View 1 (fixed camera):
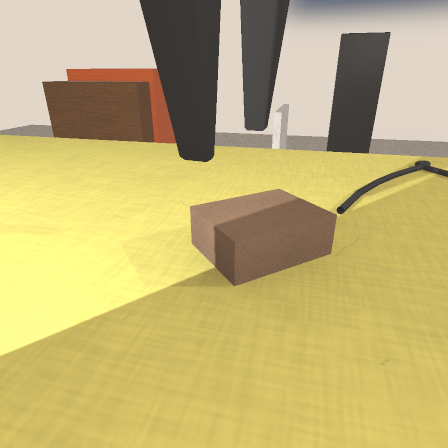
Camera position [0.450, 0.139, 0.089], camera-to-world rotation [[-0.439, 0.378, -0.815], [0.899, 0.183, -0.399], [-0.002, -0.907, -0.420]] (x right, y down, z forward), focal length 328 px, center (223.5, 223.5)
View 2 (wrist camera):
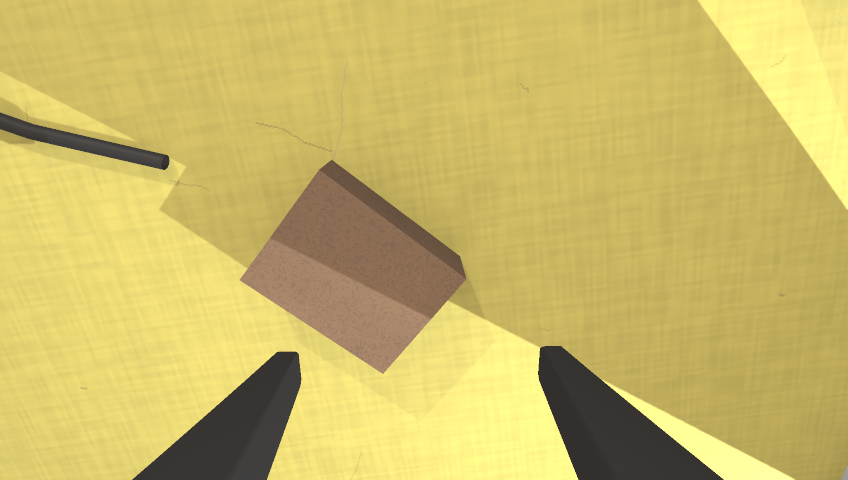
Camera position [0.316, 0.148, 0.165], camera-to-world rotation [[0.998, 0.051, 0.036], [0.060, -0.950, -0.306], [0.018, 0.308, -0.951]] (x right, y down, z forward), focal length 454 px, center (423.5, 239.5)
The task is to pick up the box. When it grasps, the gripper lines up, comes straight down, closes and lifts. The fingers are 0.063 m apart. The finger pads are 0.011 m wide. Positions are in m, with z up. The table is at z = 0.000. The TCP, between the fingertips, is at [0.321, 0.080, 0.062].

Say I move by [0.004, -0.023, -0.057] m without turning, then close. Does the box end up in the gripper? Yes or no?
No
